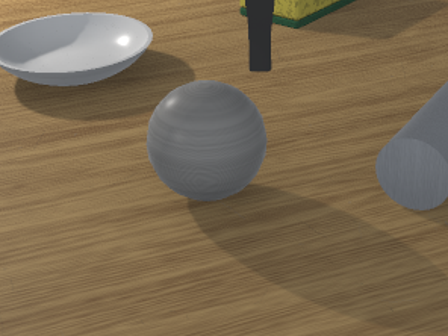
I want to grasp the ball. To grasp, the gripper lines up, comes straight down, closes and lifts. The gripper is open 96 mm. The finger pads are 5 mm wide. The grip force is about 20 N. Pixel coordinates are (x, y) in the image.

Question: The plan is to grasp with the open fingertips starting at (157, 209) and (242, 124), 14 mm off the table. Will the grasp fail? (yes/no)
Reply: no
